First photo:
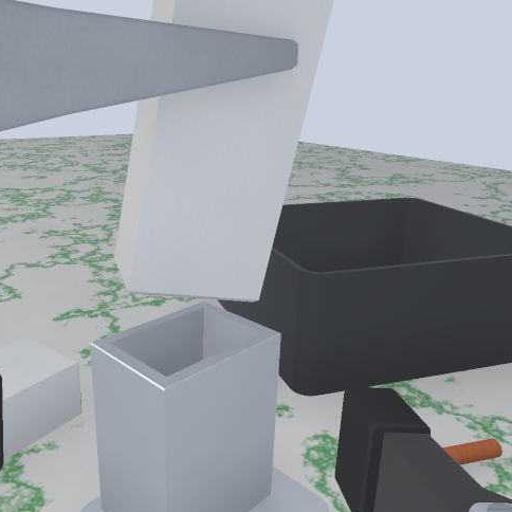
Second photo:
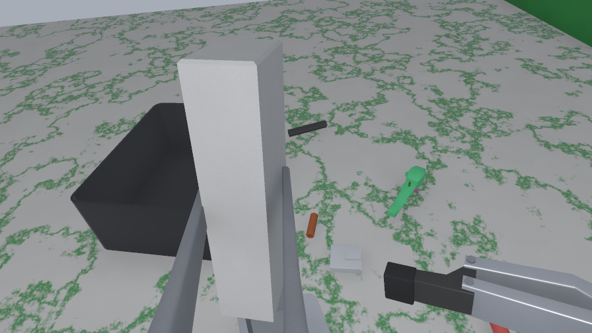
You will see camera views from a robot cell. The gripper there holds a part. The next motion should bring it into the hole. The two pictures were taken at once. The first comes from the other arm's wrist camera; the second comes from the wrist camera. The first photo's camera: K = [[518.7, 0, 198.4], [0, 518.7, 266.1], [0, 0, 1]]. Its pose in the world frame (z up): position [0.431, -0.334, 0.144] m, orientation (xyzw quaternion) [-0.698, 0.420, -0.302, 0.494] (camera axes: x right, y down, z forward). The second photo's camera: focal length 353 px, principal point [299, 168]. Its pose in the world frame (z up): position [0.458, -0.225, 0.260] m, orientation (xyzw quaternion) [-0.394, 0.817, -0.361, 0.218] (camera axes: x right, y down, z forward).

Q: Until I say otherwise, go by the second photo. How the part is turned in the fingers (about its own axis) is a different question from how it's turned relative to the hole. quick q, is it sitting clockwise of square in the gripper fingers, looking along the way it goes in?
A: yes
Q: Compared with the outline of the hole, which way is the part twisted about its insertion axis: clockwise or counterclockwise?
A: It's twisted clockwise.
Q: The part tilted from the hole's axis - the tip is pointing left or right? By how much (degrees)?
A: 7 degrees left
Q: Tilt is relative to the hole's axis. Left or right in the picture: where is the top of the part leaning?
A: Right
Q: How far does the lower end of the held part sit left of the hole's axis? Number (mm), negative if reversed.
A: +2.7
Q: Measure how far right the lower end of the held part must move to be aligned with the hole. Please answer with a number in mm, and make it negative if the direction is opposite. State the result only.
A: +2.7
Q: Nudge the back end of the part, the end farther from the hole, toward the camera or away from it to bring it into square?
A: Toward the camera
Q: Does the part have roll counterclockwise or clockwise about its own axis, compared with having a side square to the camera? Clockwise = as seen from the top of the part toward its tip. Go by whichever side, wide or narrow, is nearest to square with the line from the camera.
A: Clockwise
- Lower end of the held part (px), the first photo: [183, 282]
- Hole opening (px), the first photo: [187, 337]
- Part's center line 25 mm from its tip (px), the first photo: [198, 204]
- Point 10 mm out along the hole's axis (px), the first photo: [187, 308]
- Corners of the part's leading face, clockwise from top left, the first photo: [117, 263], [226, 272], [252, 302], [130, 293]
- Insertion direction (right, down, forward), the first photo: [-0.01, 0.94, 0.33]
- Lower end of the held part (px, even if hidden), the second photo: [257, 288]
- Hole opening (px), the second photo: [267, 305]
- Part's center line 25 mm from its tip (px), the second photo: [254, 254]
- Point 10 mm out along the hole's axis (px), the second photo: [264, 295]
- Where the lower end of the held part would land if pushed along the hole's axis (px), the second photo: [262, 305]
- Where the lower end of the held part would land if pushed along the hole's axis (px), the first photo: [183, 334]
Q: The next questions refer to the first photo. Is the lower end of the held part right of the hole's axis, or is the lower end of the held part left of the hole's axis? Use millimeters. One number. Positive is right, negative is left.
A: -1.3
